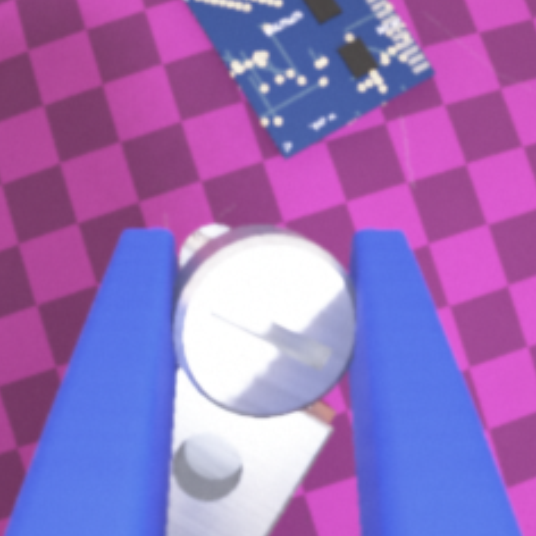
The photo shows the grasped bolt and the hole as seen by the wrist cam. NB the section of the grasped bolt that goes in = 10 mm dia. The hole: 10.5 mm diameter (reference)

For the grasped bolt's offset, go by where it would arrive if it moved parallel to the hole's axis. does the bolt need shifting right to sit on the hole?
no

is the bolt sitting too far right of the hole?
yes

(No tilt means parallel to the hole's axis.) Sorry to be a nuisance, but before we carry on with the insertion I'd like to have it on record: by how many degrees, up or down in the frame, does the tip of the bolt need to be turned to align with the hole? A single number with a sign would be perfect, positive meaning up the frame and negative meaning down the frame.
-16.8°

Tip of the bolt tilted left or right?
Left

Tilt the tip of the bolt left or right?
Right

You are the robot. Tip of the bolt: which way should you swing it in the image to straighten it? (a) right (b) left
a

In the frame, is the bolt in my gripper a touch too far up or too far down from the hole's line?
up

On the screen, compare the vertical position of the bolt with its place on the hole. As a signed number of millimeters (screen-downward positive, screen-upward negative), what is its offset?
-29.9 mm
